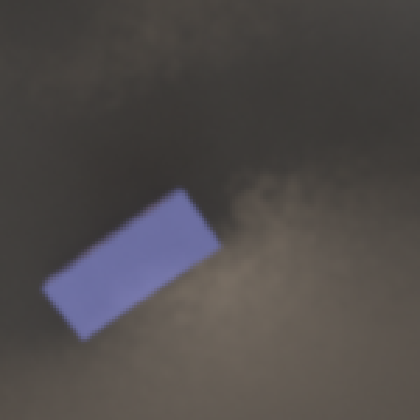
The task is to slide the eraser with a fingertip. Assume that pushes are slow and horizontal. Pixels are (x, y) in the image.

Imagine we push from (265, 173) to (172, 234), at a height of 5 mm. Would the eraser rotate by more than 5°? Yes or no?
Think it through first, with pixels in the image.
In the image, it goes mostly left.
The center of mass is at (131, 262).
The push's line passes through the center of mass.
Pushing left, through the center of mass, slides it with almost no turn.
Answer: No
